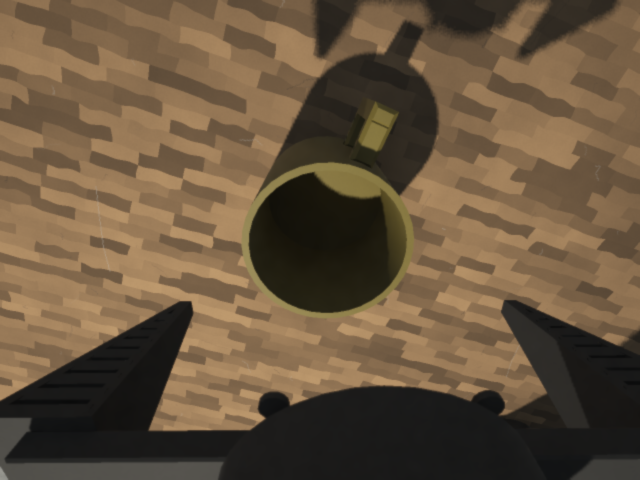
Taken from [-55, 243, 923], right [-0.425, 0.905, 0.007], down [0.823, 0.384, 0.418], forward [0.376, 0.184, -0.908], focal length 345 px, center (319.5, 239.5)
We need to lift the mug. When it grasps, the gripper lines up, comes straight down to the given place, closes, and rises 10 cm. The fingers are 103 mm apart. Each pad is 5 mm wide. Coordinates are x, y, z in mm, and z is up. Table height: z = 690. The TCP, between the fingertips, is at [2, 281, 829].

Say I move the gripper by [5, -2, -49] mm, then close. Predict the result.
The fingers miss it, and close on air.
